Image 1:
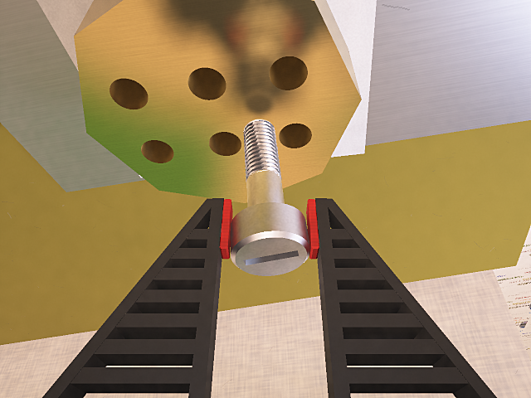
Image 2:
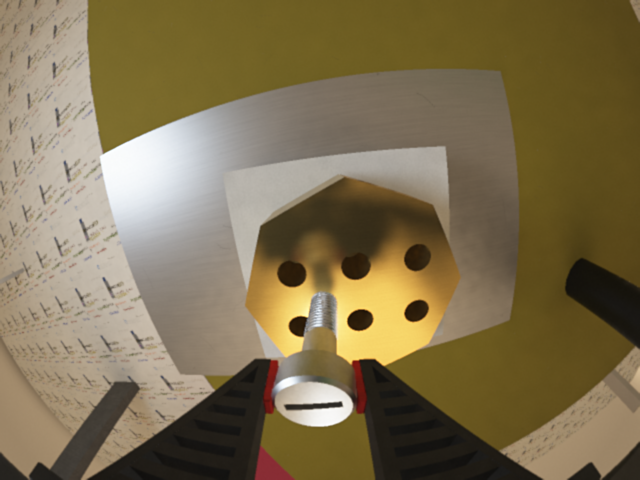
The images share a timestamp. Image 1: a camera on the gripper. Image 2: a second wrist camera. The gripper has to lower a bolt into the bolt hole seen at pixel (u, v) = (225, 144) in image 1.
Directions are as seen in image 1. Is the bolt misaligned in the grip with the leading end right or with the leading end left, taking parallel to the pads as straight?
left
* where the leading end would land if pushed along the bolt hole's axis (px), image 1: (259, 117)
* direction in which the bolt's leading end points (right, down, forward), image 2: [0.08, -0.27, 0.96]
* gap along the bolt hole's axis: 0.008 m
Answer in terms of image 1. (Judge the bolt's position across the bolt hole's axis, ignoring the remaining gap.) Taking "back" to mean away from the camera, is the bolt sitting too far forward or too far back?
too far forward
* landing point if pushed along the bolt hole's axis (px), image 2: (323, 294)
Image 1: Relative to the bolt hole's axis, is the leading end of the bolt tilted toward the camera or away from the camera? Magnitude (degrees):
1° away
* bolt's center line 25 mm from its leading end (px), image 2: (320, 338)
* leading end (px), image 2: (324, 302)
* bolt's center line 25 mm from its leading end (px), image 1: (263, 179)
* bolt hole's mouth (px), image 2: (356, 266)
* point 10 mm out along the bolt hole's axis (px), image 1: (224, 161)
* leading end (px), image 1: (259, 130)
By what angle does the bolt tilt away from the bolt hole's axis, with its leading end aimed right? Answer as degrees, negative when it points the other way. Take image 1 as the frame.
-3
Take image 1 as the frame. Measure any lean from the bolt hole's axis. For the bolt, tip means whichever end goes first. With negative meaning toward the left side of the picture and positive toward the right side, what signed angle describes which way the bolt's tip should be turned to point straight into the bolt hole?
+3°
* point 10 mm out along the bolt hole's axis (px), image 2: (359, 275)
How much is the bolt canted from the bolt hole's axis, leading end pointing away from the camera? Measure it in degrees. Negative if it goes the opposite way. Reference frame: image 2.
-1
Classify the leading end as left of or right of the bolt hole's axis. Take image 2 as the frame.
left
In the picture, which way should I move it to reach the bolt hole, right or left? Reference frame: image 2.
right
